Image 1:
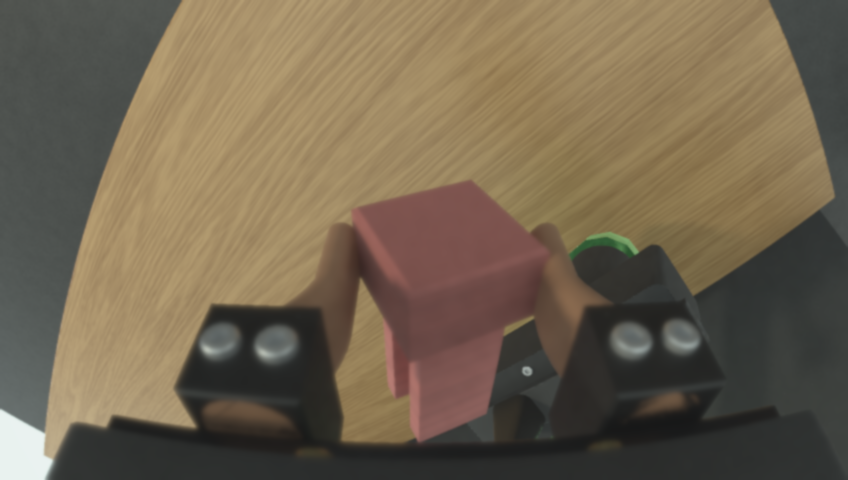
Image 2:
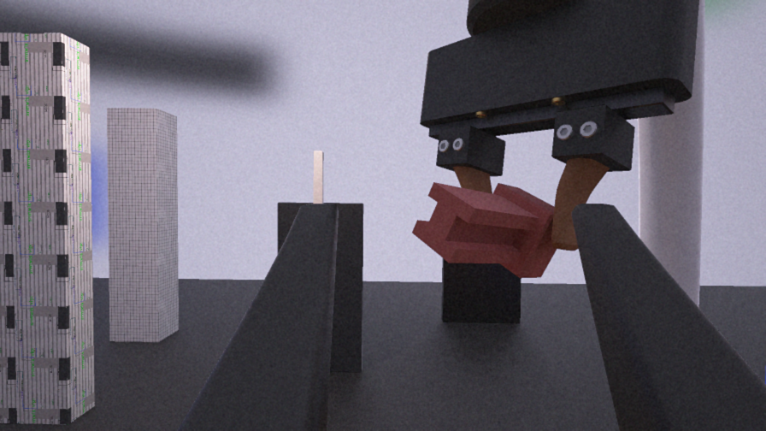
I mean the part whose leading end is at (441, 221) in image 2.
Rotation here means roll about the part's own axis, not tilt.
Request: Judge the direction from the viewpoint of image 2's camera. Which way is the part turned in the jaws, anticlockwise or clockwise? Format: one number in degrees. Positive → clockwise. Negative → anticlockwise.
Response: +26
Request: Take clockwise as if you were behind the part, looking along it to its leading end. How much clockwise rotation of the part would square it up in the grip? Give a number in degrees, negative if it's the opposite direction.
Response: +26
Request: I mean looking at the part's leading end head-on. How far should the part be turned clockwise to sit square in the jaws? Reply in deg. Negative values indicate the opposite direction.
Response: -26
